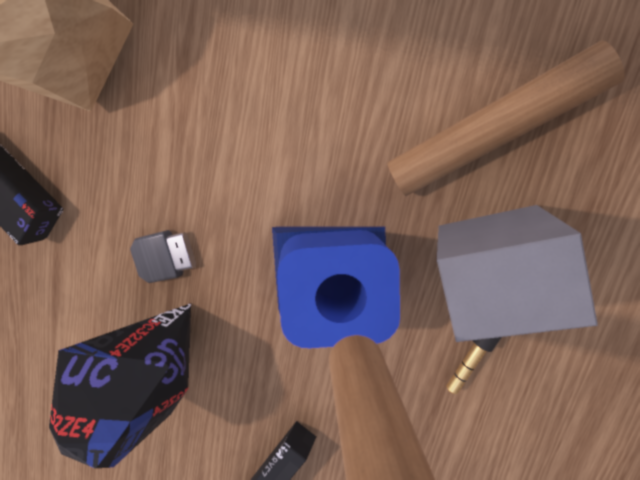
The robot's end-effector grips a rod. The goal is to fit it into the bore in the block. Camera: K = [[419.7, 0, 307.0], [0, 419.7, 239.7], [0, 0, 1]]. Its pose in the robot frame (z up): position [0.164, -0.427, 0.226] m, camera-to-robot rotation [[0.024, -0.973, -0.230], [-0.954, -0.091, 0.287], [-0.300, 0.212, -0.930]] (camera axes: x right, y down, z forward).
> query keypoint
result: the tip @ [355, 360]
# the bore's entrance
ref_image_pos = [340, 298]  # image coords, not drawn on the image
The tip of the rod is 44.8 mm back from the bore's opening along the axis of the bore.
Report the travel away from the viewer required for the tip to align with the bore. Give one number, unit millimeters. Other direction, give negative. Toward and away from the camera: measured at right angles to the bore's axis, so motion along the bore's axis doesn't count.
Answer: -5.9
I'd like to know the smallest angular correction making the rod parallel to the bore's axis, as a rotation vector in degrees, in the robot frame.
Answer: [0, 0, 0]
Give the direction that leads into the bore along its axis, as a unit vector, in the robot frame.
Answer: [-0.03, 0.32, -0.95]
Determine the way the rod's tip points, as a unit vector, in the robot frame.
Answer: [-0.03, 0.32, -0.95]
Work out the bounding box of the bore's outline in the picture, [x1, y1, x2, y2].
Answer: [315, 273, 366, 323]
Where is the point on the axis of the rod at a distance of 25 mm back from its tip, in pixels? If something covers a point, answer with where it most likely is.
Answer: [367, 403]
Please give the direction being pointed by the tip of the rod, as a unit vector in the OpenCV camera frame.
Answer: [-0.02, -0.20, 0.98]
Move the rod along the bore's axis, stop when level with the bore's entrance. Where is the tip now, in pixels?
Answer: [342, 311]
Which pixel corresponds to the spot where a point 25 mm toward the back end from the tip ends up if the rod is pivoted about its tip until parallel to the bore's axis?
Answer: [367, 403]
